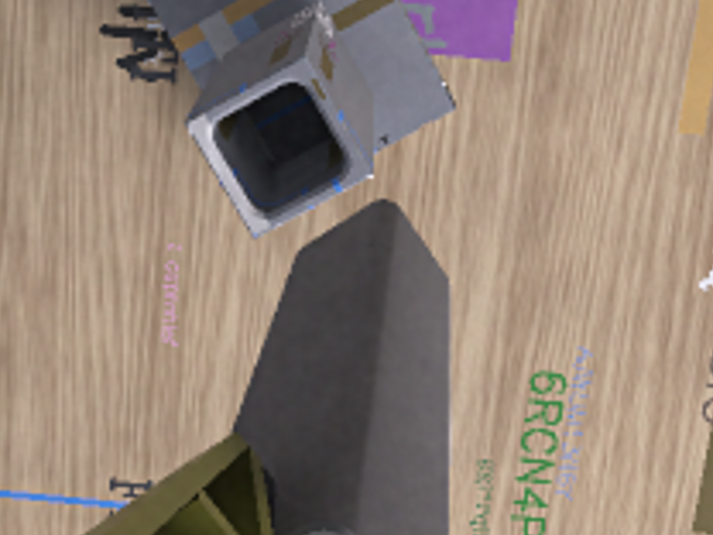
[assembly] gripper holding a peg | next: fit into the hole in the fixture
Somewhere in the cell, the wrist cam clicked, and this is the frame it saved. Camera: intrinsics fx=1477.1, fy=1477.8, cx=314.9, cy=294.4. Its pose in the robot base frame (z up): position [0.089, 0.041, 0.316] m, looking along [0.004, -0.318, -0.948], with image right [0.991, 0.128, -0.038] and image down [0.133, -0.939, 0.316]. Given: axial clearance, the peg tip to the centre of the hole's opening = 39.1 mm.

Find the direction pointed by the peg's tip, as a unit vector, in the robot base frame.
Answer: [0.05, -0.01, -1.00]
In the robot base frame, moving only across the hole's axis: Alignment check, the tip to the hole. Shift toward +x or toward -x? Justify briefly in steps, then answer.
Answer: Move to the right ≈ -15.3 mm, along [0.99, 0.13, 0.00]
Move toward the bottom of the picture ≈ -8.6 mm, along [0.13, -0.99, 0.00]
x: -15.3 × 0.99 + -8.6 × 0.13 = -16.3 mm
=> -x
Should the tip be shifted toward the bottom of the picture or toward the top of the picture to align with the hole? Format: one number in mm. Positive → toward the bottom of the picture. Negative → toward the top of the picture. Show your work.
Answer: Tip at (372, 274), hole at (278, 149)
Gap along the axis ≈ 39.1 mm
Pushed straight in, it lands at (372, 201)
Its miss has a component of 51.3 px toward the bottom of the picture
Scale that way ≈ 5.98 px/mm
Offset = 51.3 / 5.98 = 8.6 mm
=> -8.6
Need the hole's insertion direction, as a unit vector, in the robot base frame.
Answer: [0.00, 0.00, -1.00]
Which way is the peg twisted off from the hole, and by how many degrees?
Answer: Counterclockwise, 5°
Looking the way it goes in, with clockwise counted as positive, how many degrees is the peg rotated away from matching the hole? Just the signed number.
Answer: -5
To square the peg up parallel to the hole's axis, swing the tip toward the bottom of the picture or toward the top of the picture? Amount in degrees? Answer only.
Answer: 1° up
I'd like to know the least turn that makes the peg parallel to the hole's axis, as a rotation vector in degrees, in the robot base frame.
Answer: [1, 3, 0]
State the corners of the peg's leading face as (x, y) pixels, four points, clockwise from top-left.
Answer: (291, 257), (388, 195), (452, 290), (356, 349)
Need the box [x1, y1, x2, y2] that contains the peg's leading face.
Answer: [291, 195, 452, 349]
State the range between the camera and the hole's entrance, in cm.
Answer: 24.1 cm
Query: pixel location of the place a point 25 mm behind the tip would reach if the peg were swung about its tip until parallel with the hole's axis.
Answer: (371, 335)
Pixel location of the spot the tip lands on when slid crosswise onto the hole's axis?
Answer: (261, 213)
